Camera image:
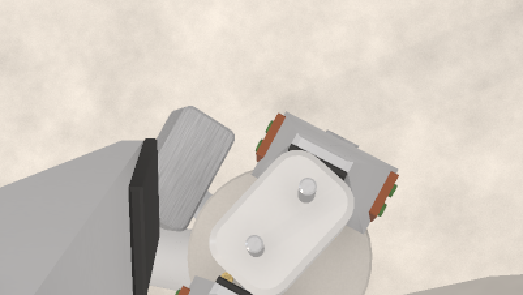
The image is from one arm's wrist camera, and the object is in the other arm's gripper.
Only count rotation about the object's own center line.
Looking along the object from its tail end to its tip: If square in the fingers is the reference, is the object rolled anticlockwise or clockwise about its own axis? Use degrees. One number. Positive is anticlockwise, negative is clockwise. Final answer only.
14
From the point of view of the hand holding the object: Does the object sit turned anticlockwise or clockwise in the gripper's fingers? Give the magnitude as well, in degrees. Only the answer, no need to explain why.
14° anticlockwise
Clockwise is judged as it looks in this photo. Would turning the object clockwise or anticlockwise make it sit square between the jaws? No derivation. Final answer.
anticlockwise
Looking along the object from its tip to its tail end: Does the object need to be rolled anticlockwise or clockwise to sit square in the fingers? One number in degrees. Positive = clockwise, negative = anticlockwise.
-14
